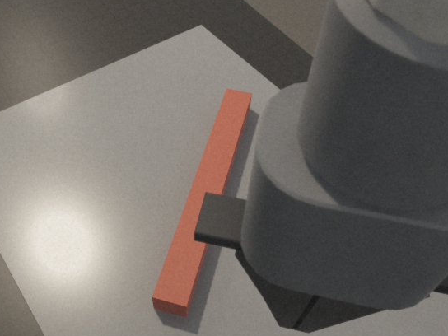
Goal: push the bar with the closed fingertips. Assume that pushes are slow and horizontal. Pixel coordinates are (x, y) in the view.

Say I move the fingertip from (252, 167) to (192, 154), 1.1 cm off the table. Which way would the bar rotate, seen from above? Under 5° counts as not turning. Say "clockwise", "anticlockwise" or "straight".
anticlockwise
